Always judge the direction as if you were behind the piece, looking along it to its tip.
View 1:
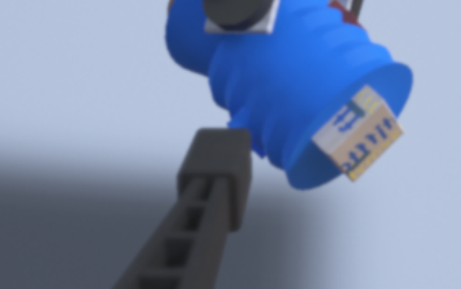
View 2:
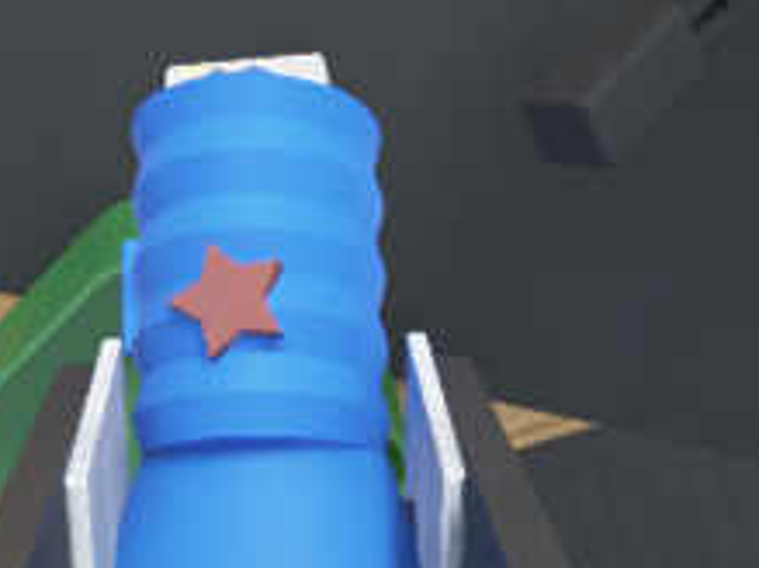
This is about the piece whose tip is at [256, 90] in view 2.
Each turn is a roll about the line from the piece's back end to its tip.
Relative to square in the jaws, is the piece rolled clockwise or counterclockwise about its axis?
counterclockwise
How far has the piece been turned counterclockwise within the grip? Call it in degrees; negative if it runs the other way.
+8
